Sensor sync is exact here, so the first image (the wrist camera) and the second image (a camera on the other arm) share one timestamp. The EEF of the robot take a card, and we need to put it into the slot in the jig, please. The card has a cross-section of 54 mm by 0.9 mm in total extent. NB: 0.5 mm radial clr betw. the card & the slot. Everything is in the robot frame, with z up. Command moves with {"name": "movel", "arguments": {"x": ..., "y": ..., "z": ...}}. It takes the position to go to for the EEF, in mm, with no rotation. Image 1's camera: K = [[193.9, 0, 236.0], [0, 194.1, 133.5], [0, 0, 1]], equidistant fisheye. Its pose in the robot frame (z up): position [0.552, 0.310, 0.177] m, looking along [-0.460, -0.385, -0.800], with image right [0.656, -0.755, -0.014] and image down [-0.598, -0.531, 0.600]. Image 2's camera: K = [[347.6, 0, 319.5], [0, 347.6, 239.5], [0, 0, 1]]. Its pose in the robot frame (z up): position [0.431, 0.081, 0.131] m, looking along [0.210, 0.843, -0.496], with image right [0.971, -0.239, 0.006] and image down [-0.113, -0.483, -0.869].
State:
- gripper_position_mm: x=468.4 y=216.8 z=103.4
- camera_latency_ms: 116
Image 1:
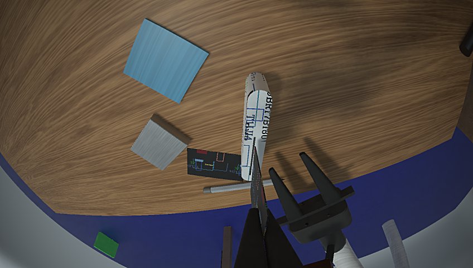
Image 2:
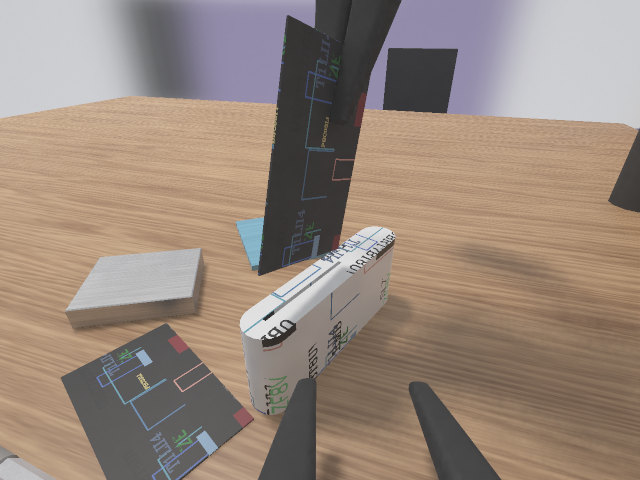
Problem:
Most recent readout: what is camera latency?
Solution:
116 ms

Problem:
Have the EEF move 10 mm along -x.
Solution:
{"name": "movel", "arguments": {"x": 458.4, "y": 216.8, "z": 103.4}}
